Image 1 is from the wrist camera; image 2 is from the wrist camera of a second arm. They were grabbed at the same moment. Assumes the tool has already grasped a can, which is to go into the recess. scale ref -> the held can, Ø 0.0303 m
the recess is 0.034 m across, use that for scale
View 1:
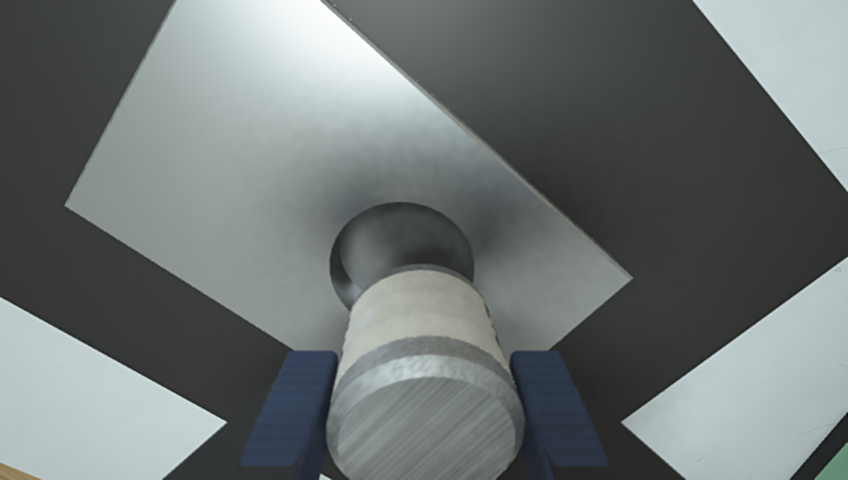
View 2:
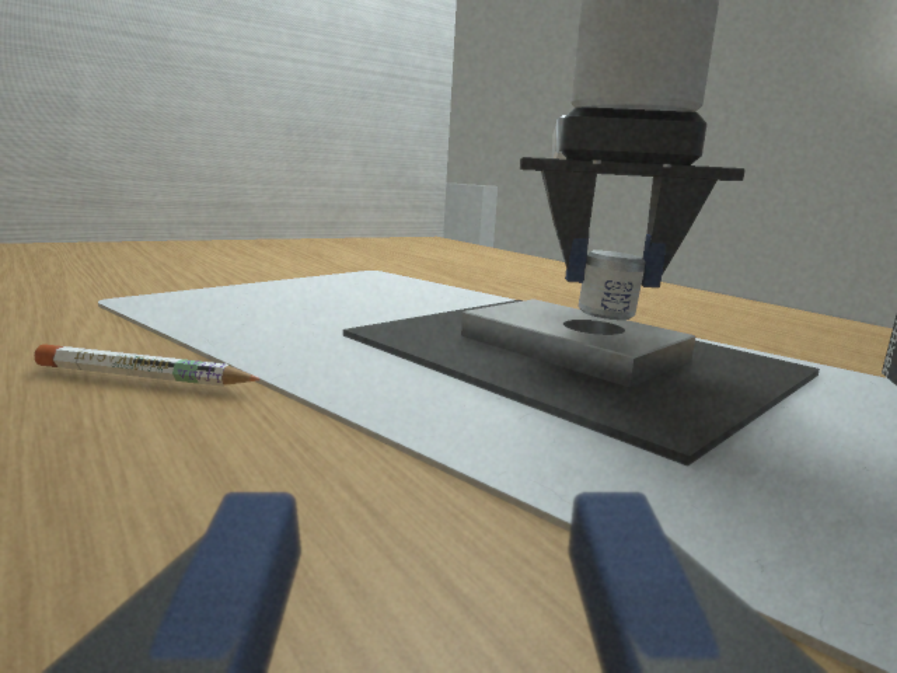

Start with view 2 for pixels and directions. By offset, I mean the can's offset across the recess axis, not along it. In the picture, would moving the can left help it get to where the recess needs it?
Yes

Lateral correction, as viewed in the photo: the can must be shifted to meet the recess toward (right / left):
Left

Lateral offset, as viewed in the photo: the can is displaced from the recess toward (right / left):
Right

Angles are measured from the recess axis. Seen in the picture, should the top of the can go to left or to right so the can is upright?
left

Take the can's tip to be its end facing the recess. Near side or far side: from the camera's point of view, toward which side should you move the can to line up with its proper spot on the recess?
Far side

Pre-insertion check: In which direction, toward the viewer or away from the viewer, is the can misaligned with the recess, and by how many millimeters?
Toward the viewer, 6.6 mm

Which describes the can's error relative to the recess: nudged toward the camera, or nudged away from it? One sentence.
It's nudged toward the camera.
